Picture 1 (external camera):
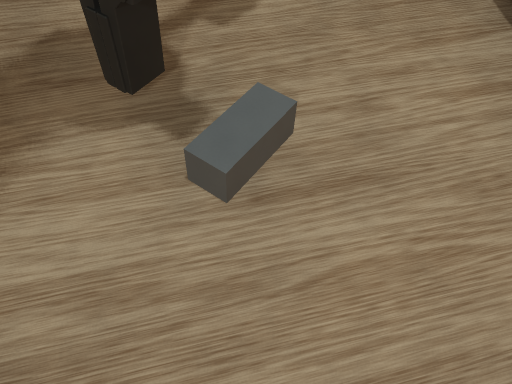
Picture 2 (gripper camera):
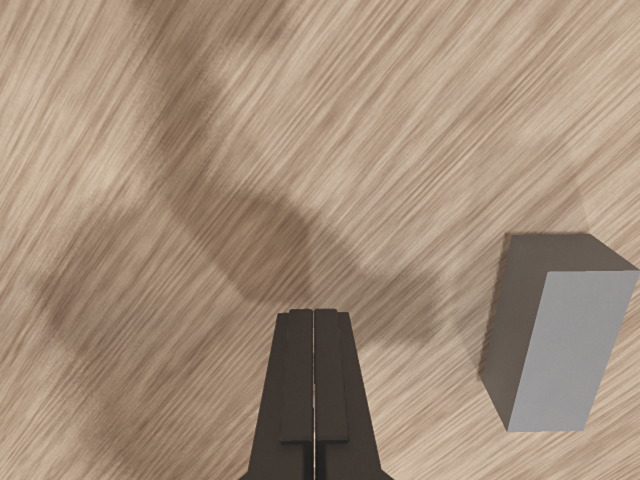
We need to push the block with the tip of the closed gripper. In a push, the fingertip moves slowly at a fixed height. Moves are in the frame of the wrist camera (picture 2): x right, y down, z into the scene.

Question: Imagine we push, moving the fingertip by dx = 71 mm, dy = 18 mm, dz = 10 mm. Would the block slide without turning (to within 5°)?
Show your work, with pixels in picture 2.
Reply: The push goes from [313, 347] to [551, 398].
In picture 2, it goes mostly right.
The center of mass is at [548, 334]. Projected to the push's height, it's at [555, 344].
The push's line passes below the center of mass.
Pushing right, below the center of mass, turns it counterclockwise.
Answer: No.

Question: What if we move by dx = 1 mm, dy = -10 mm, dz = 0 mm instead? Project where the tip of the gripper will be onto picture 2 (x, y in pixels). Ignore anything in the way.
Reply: [317, 311]

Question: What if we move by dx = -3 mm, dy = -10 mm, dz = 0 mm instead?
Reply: [301, 312]

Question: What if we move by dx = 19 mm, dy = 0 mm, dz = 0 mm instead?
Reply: [381, 347]
